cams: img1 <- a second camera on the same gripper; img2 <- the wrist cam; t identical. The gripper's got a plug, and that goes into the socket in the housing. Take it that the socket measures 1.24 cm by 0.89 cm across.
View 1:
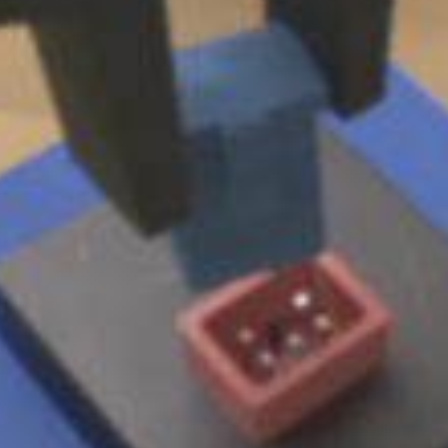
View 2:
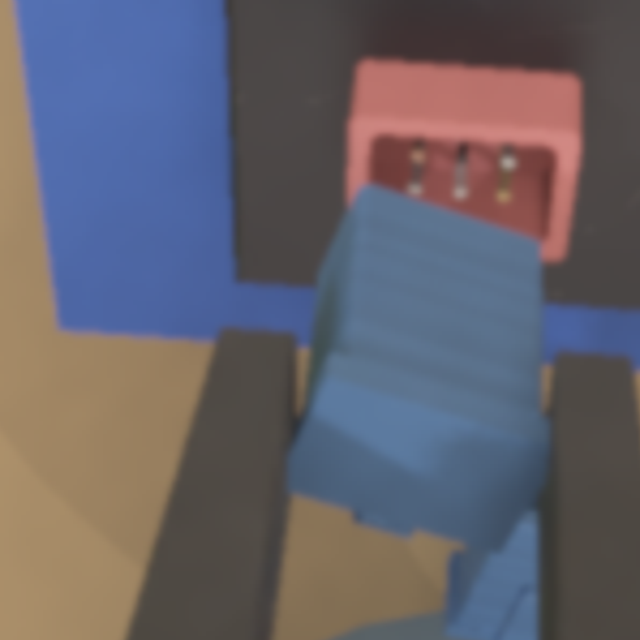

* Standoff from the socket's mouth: 9.6 mm
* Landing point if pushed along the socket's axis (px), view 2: (436, 159)
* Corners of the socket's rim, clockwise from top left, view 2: (369, 132), (560, 146), (547, 246), (365, 233)
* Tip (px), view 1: (244, 241)
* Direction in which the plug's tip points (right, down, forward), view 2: [0.03, -0.65, 0.76]
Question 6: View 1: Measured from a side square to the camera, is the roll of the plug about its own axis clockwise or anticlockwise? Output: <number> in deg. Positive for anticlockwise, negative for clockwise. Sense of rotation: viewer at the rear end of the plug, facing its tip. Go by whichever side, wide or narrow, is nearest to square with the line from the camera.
+12
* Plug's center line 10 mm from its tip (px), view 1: (232, 156)
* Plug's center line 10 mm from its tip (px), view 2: (423, 367)
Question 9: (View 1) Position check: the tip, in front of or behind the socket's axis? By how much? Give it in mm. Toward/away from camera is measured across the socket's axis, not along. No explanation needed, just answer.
Behind, 1.2 mm
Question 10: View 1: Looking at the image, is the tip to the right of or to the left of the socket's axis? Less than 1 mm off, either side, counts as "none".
Left
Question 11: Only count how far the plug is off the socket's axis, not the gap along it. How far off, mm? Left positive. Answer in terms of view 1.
2.9 mm
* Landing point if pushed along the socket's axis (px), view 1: (249, 309)
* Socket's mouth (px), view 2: (460, 191)
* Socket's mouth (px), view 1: (283, 318)
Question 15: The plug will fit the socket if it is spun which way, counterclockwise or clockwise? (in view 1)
counterclockwise
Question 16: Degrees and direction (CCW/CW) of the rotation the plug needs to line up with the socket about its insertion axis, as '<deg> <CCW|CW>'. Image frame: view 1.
18 CCW
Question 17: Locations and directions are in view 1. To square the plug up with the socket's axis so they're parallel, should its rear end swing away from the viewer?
No
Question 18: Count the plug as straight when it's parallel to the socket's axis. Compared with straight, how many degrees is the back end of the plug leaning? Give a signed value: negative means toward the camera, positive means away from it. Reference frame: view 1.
+4°
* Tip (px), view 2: (429, 259)
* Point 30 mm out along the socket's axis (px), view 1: (272, 80)
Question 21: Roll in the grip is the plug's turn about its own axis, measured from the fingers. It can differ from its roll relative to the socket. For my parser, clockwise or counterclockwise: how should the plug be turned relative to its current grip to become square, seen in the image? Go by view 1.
counterclockwise
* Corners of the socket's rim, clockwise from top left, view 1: (194, 322), (308, 250), (372, 314), (256, 391)
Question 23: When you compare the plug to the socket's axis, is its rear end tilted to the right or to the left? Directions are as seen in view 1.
Left
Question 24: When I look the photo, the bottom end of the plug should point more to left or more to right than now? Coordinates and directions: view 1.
left
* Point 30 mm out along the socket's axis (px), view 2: (439, 550)
